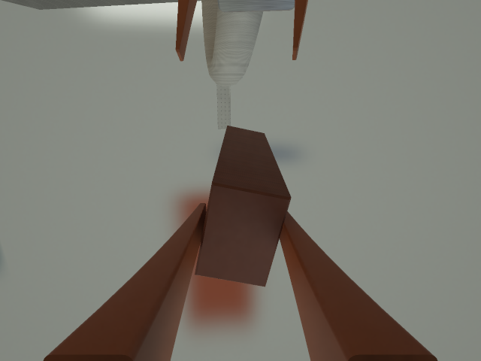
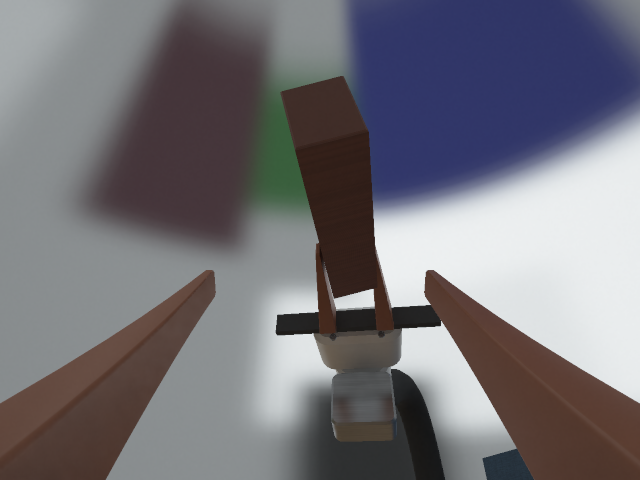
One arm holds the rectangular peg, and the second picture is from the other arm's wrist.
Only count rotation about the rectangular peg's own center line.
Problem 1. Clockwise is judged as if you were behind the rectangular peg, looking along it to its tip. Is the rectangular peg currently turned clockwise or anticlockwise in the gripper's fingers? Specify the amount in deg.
12° clockwise
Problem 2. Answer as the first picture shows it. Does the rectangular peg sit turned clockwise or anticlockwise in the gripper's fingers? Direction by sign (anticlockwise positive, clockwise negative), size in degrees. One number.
-12
